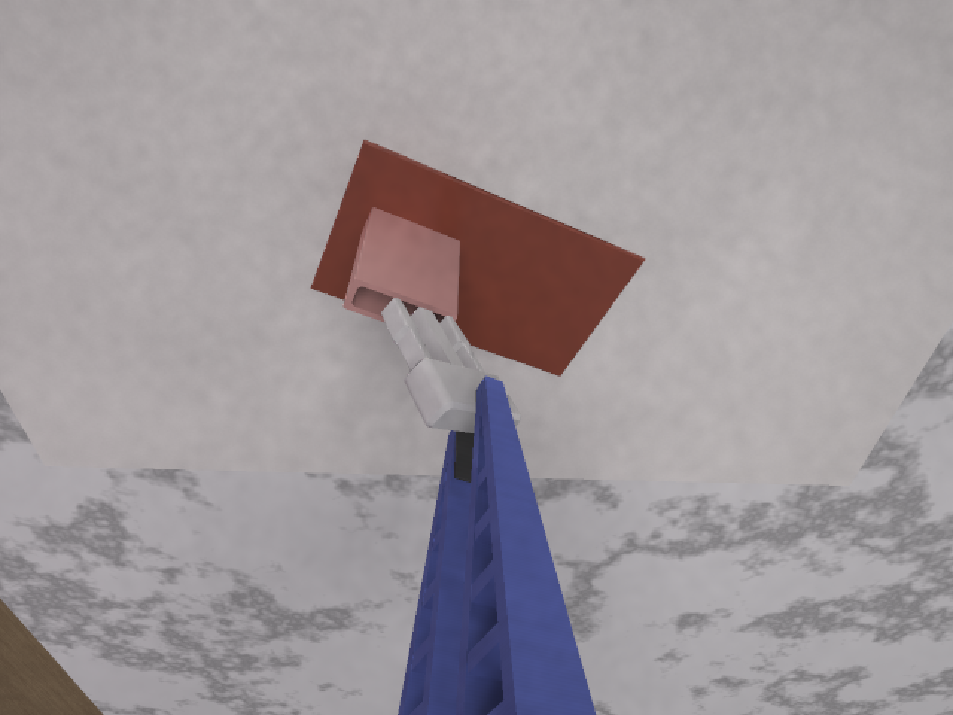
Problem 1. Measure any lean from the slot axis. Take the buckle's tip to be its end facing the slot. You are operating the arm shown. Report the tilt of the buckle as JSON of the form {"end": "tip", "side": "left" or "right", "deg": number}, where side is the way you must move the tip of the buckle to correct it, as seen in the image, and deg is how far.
{"end": "tip", "side": "right", "deg": 28}
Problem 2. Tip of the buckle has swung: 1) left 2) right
1
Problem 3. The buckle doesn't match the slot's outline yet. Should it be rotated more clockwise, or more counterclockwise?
It should be rotated more counterclockwise.
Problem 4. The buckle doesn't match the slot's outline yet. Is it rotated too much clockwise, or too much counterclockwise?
It's rotated too much clockwise.
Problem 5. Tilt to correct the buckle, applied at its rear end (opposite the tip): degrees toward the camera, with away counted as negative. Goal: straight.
8°
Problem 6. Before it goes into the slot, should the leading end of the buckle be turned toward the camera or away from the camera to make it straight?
away
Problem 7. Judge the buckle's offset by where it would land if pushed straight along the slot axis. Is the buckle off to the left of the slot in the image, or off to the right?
It's off to the right.
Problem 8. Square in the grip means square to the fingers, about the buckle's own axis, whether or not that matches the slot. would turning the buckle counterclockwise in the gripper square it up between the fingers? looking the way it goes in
yes
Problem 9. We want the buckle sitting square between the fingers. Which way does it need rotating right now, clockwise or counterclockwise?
It needs rotating counterclockwise, by 18°.
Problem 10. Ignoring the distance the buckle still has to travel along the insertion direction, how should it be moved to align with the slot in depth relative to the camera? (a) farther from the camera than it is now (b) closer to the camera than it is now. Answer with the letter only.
a
